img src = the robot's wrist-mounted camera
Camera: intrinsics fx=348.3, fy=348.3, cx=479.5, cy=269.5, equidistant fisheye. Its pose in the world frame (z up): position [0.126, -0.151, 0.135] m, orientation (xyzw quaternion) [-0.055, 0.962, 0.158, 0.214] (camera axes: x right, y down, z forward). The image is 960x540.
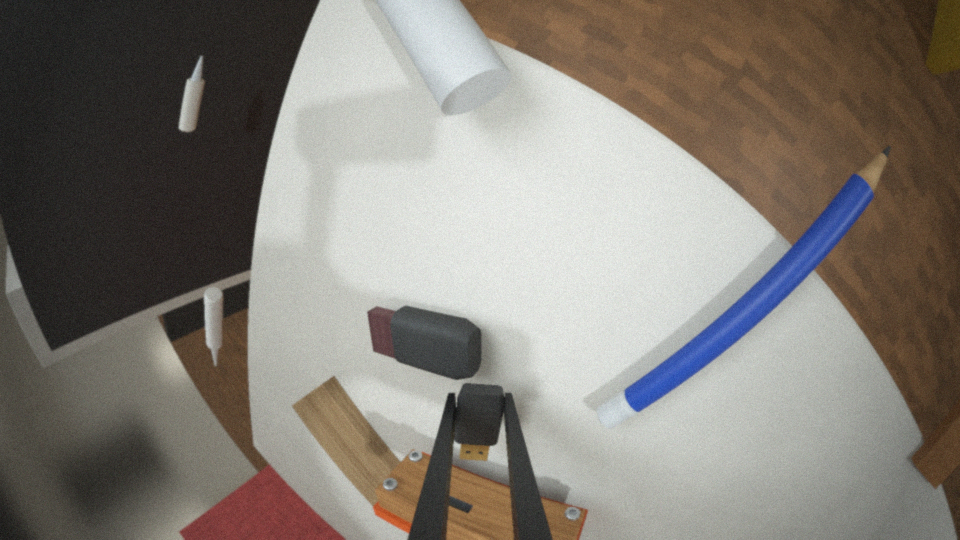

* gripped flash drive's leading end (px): (473, 456)
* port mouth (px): (458, 504)
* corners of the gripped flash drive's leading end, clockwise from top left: (459, 451), (487, 453), (487, 461), (459, 459)
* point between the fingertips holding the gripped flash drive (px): (479, 401)
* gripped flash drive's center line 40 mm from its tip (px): (482, 389)
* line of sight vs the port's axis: 32.2°
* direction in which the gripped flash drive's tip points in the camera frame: [-0.10, 0.93, 0.36]
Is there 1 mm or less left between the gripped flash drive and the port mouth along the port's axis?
no
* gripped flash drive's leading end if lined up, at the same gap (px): (458, 479)
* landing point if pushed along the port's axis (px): (472, 482)
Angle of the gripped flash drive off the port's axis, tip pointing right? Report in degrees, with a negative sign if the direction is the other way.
-3.3
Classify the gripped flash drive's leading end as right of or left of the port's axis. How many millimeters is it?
right, 6 mm
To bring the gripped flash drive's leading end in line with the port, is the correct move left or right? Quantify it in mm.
left, 6 mm
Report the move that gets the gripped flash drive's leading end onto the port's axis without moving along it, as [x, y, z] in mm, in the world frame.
[-0.1, 0.0, 14.3]
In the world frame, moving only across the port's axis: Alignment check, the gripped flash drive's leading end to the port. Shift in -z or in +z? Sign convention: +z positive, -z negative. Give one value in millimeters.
14
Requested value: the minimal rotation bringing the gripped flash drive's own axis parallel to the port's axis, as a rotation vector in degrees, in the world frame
[0, 0, 4]
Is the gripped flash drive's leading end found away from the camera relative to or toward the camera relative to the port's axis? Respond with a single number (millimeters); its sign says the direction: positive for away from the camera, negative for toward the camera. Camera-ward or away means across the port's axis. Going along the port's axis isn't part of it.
13
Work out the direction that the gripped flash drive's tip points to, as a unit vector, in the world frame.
[0.07, 1.00, 0.00]
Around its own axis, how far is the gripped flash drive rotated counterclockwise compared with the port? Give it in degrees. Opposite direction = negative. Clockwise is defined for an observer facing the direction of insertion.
25.4
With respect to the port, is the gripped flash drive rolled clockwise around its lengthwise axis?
no
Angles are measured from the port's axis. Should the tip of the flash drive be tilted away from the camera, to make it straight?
No
